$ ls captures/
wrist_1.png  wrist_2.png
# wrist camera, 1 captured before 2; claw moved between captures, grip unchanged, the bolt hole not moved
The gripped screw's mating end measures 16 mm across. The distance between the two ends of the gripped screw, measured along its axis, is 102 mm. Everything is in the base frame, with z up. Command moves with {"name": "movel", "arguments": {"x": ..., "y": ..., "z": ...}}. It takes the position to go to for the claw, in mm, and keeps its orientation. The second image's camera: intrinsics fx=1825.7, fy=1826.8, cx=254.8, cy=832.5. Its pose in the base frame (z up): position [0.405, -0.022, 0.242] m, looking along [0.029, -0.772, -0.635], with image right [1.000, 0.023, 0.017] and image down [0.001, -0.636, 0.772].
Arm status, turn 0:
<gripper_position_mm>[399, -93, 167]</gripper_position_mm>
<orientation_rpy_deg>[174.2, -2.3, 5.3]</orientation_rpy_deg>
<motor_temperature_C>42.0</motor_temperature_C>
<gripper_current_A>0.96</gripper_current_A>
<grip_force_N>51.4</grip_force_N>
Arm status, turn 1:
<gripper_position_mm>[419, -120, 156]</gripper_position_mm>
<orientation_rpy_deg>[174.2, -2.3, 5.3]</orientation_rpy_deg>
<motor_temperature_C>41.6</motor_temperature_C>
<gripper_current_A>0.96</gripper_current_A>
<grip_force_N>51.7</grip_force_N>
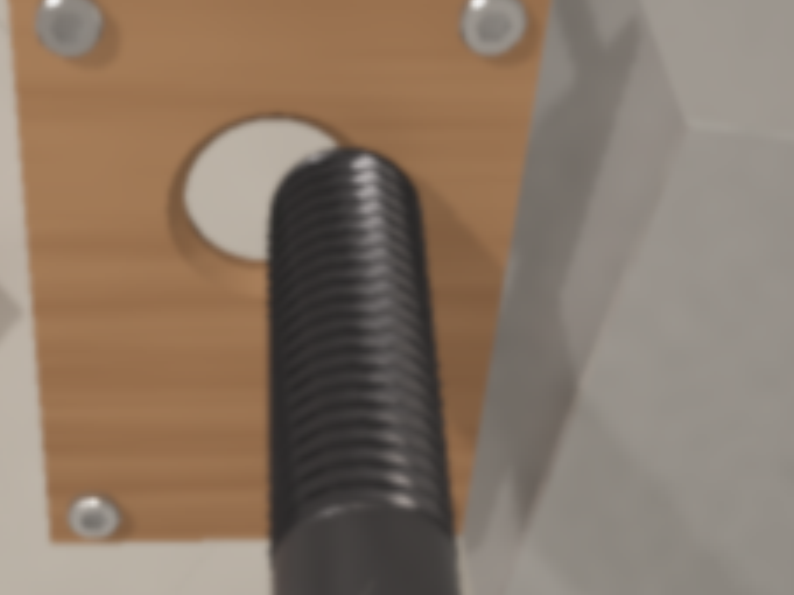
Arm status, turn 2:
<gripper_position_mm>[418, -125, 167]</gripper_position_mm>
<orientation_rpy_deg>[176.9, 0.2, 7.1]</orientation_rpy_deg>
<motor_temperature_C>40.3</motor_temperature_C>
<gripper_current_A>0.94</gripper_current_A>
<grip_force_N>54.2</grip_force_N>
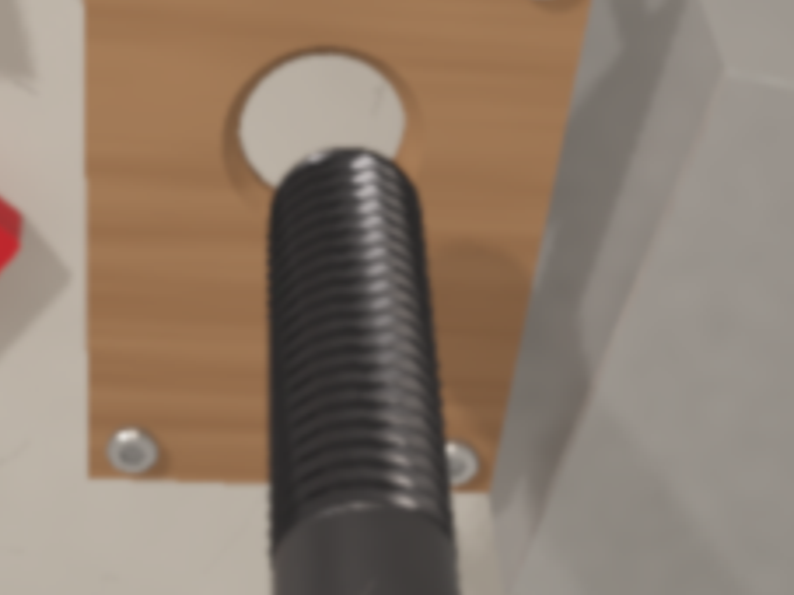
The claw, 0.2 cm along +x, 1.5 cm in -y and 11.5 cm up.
{"name": "movel", "arguments": {"x": 420, "y": -140, "z": 282}}
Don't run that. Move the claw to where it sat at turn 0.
{"name": "movel", "arguments": {"x": 399, "y": -93, "z": 167}}
